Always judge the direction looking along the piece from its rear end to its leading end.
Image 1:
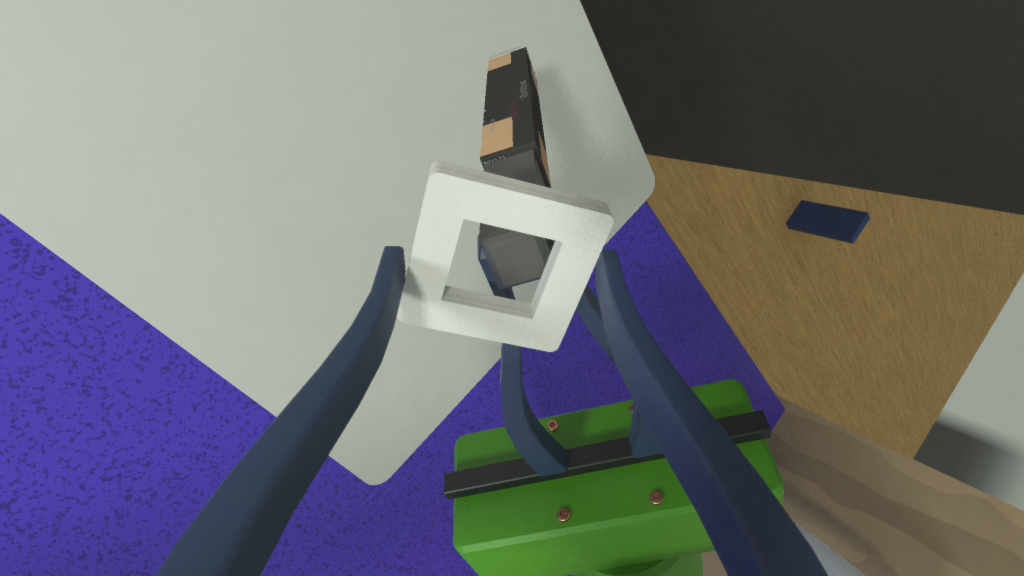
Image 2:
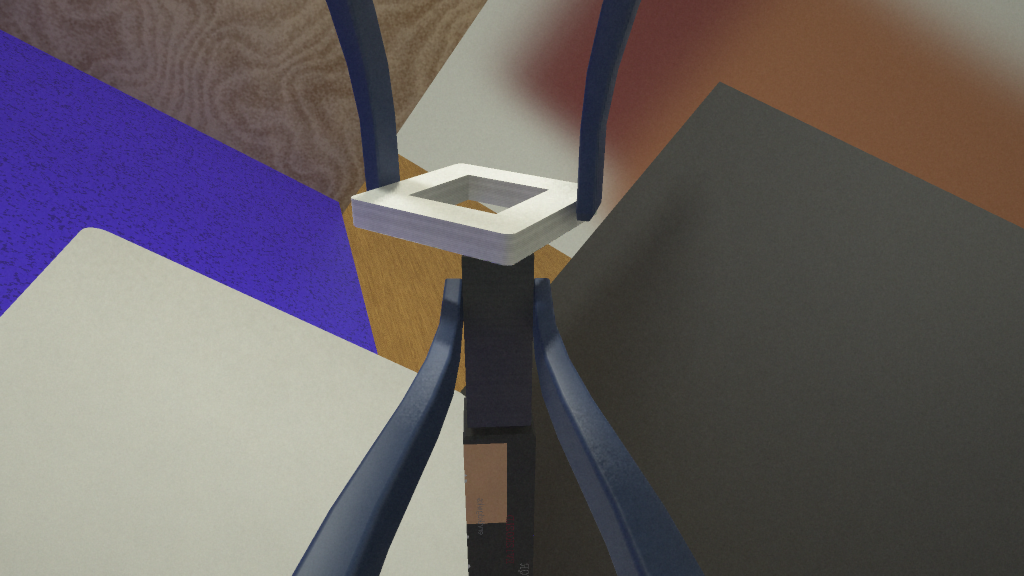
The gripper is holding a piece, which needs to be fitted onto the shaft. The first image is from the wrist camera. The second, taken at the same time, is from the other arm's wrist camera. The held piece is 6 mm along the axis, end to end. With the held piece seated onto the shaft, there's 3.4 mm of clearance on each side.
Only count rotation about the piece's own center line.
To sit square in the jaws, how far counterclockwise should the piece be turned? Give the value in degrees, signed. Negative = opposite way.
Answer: 15
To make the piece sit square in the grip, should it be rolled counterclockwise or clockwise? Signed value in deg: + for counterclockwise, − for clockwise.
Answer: 15
